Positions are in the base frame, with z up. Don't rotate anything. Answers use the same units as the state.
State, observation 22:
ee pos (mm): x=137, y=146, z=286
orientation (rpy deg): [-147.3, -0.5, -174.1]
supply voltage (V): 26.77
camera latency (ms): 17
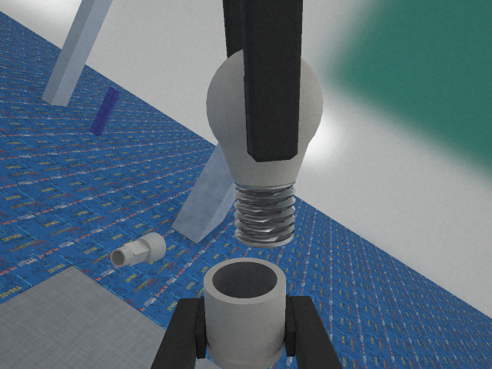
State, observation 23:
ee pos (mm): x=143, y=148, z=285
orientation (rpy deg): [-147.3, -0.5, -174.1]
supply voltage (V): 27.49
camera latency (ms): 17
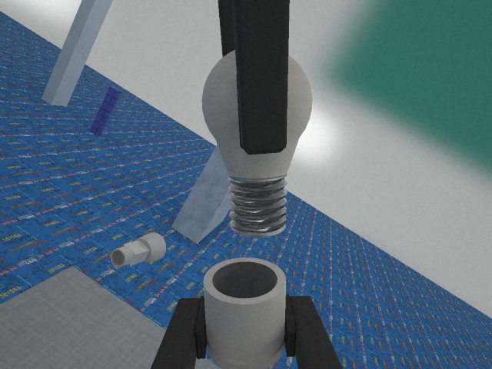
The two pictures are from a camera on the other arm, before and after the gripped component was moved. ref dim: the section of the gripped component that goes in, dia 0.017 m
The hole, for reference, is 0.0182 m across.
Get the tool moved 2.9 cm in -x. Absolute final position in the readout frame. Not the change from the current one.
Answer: x=114, y=148, z=285
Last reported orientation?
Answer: [-147.3, -0.5, -174.1]
